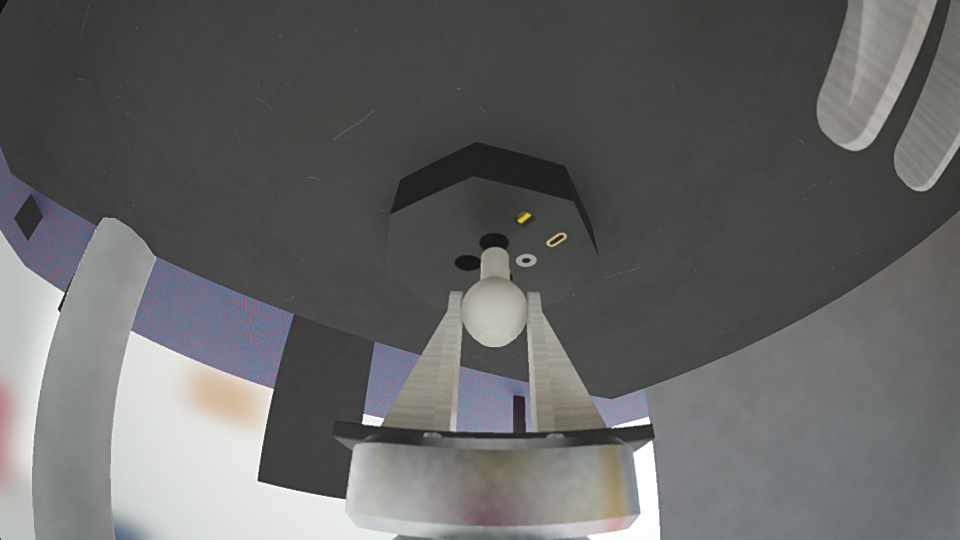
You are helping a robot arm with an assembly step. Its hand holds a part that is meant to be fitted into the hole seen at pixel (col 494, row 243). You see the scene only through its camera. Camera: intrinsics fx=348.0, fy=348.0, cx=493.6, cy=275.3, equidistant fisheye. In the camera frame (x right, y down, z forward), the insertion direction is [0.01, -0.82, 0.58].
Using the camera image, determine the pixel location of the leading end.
(495, 256)
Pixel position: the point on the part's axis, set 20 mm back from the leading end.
(494, 288)
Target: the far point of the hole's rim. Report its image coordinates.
(494, 252)
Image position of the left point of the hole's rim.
(479, 243)
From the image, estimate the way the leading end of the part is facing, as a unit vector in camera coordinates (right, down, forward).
[0.01, -0.74, 0.67]
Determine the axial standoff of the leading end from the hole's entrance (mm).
1
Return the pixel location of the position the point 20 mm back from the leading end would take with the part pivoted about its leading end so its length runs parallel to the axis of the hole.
(494, 291)
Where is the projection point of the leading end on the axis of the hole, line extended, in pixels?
(494, 245)
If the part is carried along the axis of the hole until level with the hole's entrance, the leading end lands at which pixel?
(495, 254)
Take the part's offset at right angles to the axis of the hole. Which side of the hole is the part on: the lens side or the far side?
the far side
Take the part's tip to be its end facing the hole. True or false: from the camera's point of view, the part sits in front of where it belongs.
False
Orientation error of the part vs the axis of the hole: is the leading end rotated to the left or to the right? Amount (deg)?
0 degrees
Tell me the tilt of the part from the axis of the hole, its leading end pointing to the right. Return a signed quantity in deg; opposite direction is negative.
0
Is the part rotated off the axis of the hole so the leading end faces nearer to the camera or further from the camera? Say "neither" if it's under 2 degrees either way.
Further
